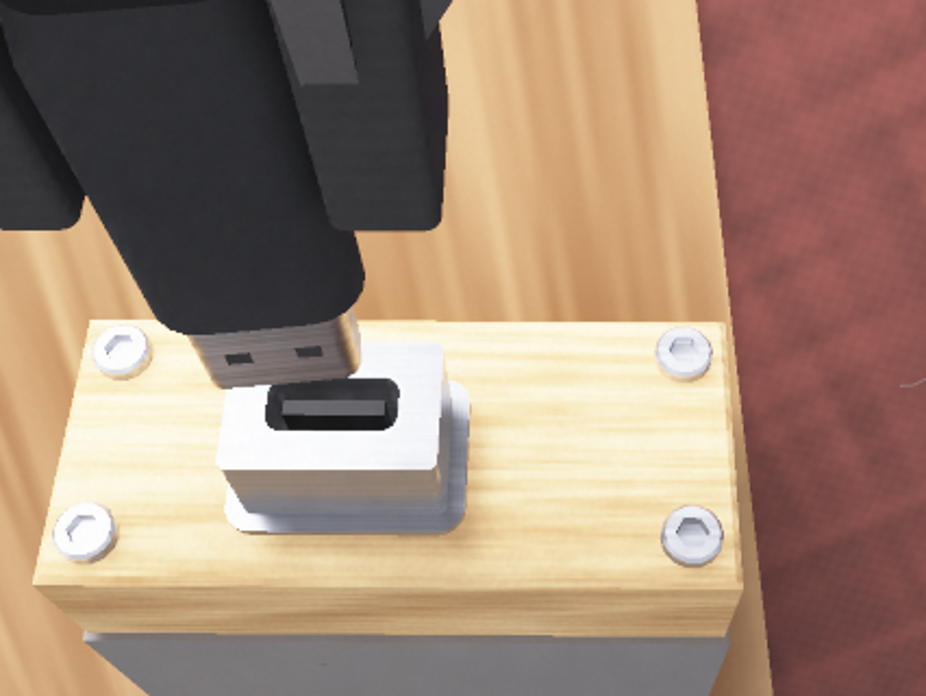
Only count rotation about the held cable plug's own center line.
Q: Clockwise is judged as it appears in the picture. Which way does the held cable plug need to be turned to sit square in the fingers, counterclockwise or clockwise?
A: clockwise
